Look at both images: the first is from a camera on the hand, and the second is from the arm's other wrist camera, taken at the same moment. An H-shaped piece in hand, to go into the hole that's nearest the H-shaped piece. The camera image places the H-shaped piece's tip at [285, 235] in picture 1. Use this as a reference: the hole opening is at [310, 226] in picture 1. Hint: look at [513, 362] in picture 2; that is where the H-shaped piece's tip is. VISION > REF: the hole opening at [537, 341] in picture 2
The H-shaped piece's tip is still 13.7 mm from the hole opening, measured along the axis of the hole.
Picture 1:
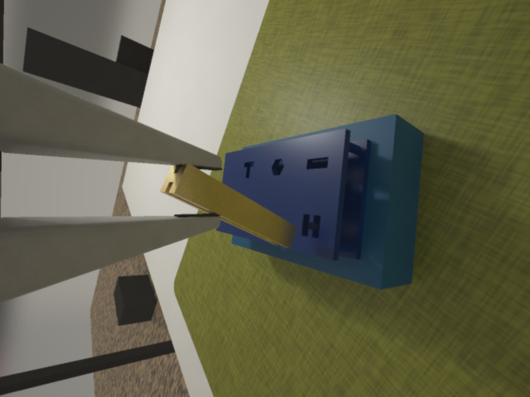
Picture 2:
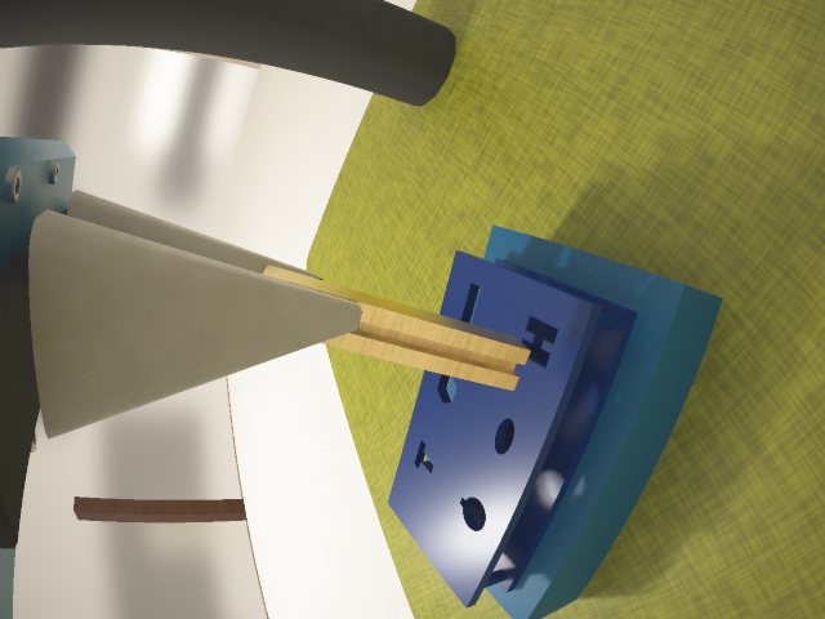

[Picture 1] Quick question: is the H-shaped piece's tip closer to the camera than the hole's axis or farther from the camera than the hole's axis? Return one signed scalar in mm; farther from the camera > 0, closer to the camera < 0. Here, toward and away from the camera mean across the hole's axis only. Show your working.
Picture 1: tip at [285, 235], hole at [310, 226]
Picture 2: tip at [513, 362], hole at [537, 341]
Let g be the gap along the axis, d the offset away from picture 1's camera, and s the offset downward in picture 1
s ≈ 5.8 mm
In picture 1 it looks 12.2 mm out along the axis: 0.66 g + 0.75 d - 0.02 s = 12.2
In picture 2 it looks 5.8 mm across the axis (down is positive): 0.97 d + 0.26 s = 5.8
Solving: g = 13.6 mm, d = 4.4 mm
Answer: 4.4
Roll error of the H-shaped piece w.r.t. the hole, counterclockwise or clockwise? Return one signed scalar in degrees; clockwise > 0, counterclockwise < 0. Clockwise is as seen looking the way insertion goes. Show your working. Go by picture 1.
Across its tip, its midline runs from [281, 246] to [288, 225]
Matched to the hole, that would run from [281, 246] to [288, 225]
So it's rolled about 0°
Answer: 0
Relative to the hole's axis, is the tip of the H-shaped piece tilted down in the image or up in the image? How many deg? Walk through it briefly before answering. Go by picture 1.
Tip at [285, 235]
50 mm back along its center line: [207, 195]
If it were straight, that would be at [190, 231]
The difference has a component of 37.0 px up in the image
At about 2.63 px/mm, that's 37.0 / 2.63 = 14.1 mm
Its rear end leans asin(14.1 / 50) = 16° that way, so its tip points down in the image
Answer: 16 deg down
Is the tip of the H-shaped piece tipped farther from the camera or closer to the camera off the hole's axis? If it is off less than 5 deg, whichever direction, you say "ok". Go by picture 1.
Farther
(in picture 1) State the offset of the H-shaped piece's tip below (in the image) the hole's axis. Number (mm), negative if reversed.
5.8
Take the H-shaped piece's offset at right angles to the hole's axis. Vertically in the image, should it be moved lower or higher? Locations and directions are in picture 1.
Higher
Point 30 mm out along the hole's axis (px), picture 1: [266, 222]
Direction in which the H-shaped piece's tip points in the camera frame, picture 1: [0.64, 0.40, 0.66]
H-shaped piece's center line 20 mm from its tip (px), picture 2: [443, 344]
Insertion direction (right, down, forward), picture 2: [0.85, 0.08, 0.52]
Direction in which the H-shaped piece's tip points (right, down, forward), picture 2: [0.92, 0.27, 0.28]
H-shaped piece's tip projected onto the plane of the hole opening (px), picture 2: [547, 362]
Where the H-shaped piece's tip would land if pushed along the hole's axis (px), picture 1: [303, 236]
